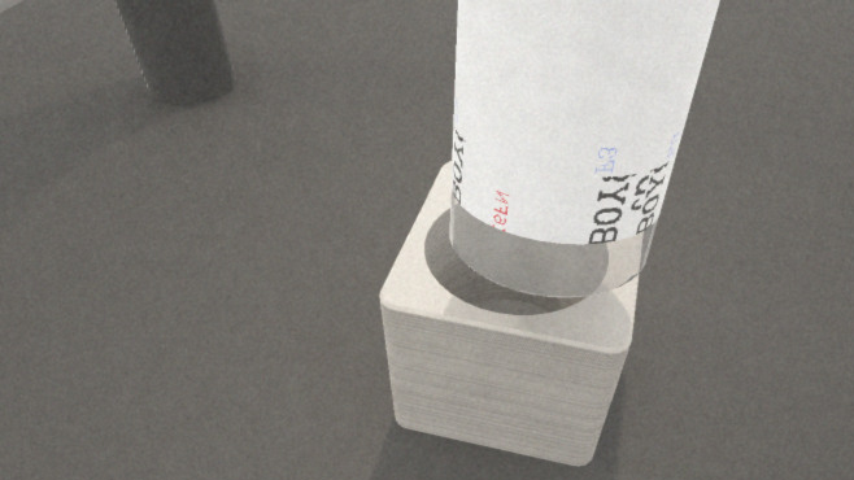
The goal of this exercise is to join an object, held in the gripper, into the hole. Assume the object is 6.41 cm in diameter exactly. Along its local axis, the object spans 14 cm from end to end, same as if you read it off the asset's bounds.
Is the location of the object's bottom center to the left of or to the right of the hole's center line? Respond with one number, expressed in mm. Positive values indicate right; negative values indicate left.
10.5
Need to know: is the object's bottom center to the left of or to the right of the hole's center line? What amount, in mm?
10.5 mm right
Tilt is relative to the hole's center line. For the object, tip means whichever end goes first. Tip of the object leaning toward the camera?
Yes
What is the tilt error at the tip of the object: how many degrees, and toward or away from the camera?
9° toward the camera
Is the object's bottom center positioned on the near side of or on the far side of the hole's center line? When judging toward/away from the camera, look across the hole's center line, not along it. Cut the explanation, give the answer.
near side
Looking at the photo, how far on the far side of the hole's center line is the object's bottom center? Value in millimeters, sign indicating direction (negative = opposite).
-24.5
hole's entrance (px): x=516, y=247
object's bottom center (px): x=547, y=243
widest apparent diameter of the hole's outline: 184 px
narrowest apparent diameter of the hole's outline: 122 px
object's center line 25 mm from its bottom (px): x=558, y=171
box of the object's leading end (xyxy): [456, 199, 638, 297]
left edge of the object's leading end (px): x=456, y=232
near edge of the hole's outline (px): x=507, y=314
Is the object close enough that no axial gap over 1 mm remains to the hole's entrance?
no
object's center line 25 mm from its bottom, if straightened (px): x=557, y=178
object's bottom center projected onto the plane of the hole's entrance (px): x=539, y=295
